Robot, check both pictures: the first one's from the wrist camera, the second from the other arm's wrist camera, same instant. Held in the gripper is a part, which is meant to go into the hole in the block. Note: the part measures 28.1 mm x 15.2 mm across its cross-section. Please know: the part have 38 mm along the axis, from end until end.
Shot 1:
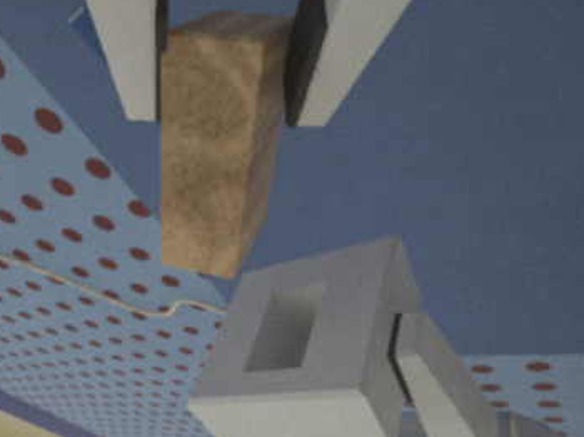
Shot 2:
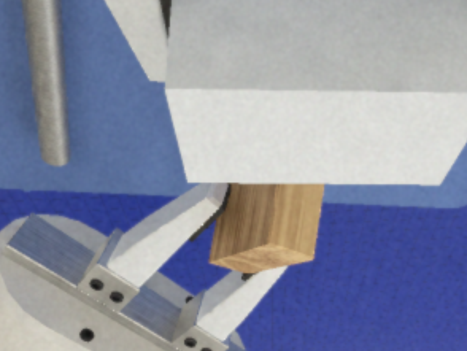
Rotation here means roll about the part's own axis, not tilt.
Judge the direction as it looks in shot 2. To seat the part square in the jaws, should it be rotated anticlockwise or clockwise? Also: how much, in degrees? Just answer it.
Clockwise, 20 deg
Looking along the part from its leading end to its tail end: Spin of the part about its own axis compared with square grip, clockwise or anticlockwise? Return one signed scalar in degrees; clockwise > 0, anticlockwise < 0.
-20
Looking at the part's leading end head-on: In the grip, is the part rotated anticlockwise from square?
Yes
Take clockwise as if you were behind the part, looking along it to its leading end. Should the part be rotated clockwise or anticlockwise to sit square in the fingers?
Anticlockwise
